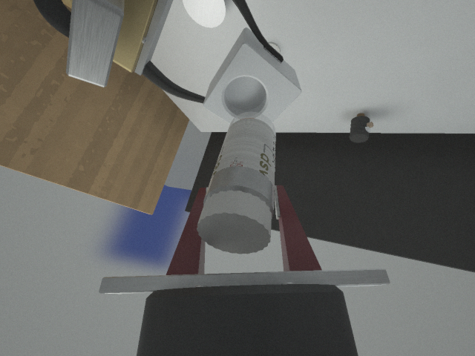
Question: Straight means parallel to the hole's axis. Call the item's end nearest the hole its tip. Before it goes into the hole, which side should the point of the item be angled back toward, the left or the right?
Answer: It should be angled back toward the left.

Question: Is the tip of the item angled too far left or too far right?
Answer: Too far right

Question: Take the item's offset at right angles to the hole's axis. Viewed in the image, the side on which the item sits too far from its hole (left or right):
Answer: Right

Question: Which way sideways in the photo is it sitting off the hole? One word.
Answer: right

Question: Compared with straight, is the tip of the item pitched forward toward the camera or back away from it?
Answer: The tip is pitched back away from the camera.
